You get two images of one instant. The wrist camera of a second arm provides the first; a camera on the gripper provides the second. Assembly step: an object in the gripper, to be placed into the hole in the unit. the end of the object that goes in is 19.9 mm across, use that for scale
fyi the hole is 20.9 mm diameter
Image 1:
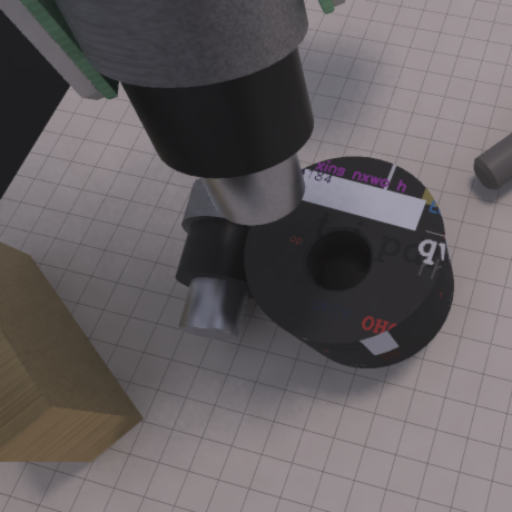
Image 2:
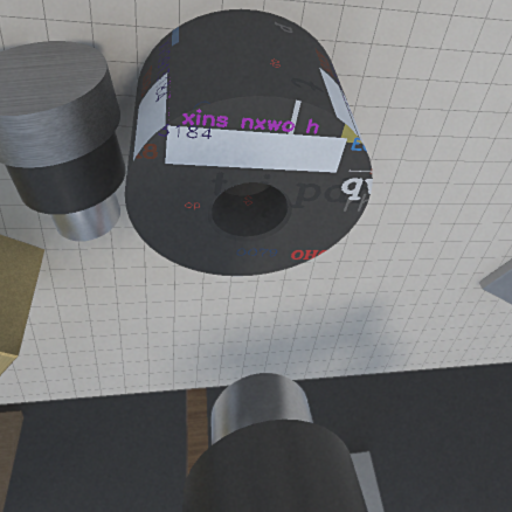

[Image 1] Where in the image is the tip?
(261, 195)
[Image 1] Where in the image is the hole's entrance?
(338, 258)
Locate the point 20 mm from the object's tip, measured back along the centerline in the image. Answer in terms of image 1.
(233, 119)
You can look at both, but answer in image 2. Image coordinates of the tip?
(259, 409)
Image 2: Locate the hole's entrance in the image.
(250, 213)
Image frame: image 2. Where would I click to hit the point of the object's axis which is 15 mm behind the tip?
(268, 472)
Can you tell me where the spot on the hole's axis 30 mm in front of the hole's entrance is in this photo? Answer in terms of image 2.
(262, 305)
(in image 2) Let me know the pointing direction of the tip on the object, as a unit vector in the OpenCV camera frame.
[-0.20, -0.35, 0.92]
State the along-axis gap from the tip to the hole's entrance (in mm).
51.8
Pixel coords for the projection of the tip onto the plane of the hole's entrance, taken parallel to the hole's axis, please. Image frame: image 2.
(240, 226)
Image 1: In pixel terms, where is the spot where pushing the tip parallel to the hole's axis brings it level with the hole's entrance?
(326, 272)
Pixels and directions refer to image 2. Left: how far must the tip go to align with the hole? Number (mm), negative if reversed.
-3.0
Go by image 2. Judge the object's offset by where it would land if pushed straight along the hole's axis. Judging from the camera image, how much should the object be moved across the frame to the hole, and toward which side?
3.0 mm toward the right
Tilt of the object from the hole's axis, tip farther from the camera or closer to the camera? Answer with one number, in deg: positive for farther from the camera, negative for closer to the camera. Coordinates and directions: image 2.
20
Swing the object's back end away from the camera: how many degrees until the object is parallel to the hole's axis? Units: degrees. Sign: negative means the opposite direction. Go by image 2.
20
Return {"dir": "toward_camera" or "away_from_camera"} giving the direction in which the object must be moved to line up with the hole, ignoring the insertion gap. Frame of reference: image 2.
{"dir": "toward_camera"}
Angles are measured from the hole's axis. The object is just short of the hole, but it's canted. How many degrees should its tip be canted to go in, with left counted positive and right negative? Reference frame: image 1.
-3°
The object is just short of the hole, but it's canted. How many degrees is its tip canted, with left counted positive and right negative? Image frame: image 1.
+3°
